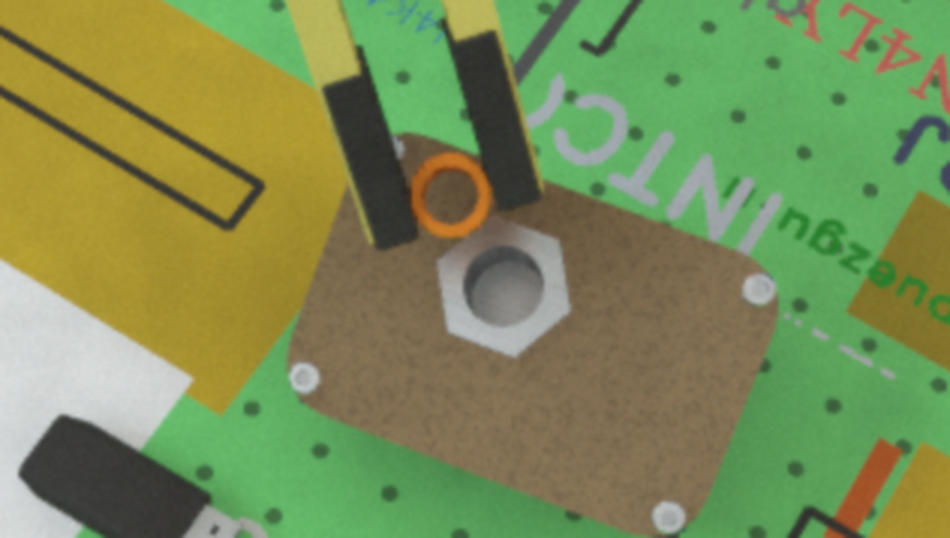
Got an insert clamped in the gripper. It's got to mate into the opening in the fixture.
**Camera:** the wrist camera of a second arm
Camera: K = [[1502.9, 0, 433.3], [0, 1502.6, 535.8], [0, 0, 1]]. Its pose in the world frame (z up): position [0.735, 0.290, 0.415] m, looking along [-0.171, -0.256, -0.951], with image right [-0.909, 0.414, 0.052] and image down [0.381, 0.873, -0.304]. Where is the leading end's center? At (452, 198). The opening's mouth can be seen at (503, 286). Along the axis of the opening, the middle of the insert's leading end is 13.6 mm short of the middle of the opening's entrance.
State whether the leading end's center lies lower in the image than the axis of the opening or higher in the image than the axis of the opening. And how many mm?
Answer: higher, 14.3 mm

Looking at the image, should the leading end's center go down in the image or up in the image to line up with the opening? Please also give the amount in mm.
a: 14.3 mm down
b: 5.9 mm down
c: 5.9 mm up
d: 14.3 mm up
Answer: a

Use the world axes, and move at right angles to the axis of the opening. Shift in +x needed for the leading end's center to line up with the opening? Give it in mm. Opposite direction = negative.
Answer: -2.3

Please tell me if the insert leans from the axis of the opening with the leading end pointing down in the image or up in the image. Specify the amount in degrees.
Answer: up, 7°

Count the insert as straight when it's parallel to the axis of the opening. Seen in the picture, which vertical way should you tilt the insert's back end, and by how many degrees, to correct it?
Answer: Up, 7°

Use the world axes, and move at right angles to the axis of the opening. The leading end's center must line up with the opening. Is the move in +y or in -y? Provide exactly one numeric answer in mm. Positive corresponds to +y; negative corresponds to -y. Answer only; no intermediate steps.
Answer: 16.0

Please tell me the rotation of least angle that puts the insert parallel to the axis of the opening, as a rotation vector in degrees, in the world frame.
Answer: [7, 0, -2]

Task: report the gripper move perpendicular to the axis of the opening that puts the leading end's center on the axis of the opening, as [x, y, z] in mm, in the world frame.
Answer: [-2.3, 16.0, -4.0]

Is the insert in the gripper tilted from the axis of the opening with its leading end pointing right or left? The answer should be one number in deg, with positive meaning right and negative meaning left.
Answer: -3

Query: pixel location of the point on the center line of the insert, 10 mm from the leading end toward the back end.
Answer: (450, 196)

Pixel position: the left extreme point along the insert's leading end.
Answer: (413, 199)

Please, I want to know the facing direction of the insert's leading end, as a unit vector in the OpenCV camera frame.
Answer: [0.04, -0.18, 0.98]

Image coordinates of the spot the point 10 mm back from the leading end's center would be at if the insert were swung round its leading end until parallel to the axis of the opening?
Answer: (447, 189)

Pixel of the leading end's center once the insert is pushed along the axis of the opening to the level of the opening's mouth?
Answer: (458, 210)

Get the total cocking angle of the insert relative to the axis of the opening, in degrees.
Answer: 8°
